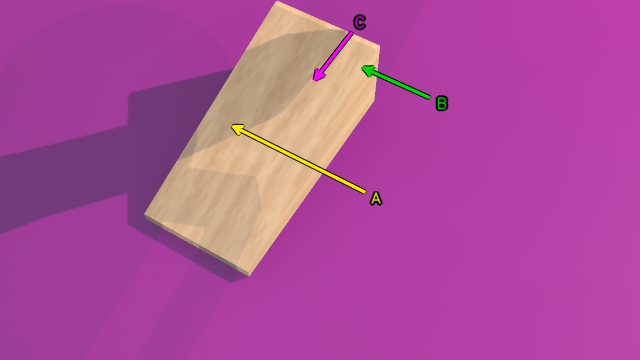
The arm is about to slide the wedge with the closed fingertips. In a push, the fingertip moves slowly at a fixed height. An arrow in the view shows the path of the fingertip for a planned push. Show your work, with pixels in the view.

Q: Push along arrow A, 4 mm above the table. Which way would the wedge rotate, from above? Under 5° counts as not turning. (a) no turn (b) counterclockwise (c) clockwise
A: Center of mass: [282, 117]
Path: [364, 191] to [233, 126]
Looking along the push, its line passes 8 mm left of the center of mass.
Pushing on the left turns it clockwise.
Answer: c
